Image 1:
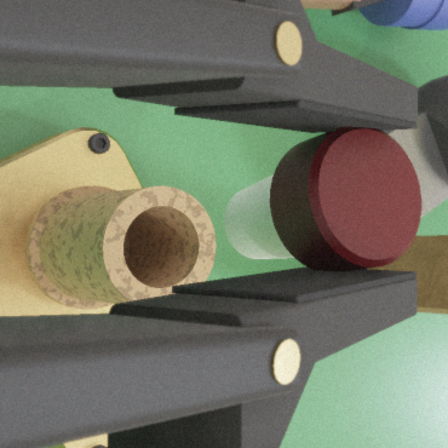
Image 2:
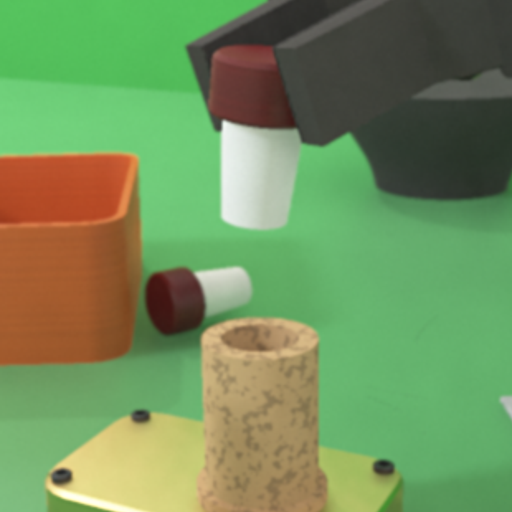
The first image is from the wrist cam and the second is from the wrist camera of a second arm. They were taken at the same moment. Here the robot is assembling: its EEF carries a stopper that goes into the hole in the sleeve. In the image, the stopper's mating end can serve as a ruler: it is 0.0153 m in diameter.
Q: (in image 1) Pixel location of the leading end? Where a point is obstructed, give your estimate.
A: [256, 223]
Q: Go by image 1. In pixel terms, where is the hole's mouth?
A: [162, 246]
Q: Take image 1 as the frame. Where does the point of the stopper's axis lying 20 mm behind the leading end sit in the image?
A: [322, 206]
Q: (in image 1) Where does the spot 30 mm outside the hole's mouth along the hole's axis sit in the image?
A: [247, 246]
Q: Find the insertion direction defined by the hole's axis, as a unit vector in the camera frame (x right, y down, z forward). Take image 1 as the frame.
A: [-0.70, 0.07, 0.72]
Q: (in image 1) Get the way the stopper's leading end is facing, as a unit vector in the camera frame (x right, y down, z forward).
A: [-0.65, 0.18, 0.74]
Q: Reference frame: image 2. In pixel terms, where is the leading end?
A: [254, 218]
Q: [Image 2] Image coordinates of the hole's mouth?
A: [259, 337]
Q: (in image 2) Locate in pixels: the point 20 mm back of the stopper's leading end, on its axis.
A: [263, 119]
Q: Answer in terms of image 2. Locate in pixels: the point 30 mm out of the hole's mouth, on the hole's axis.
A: [257, 197]
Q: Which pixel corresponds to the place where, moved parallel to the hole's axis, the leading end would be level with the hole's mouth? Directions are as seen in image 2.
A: [256, 347]
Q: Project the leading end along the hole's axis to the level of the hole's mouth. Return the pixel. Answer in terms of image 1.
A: [180, 226]
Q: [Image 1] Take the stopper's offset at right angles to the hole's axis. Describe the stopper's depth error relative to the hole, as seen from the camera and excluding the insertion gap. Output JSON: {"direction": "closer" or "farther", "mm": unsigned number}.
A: {"direction": "farther", "mm": 3.9}
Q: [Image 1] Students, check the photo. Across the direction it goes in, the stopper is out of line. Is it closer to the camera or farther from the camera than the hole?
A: Farther
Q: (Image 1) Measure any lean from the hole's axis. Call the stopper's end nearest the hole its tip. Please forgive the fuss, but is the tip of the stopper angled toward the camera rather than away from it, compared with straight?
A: No
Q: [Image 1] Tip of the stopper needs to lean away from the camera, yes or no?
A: No
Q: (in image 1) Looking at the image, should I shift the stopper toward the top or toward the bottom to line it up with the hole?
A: Shift it toward the bottom of the image.
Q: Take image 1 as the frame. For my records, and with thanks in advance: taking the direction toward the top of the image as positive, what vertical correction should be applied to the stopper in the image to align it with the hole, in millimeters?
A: -4.0 mm
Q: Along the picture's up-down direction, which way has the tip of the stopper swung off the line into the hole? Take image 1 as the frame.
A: Downward
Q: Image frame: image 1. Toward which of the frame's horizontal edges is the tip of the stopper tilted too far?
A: Toward the bottom edge
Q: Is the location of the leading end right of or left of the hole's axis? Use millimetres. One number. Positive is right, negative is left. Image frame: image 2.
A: -0.8
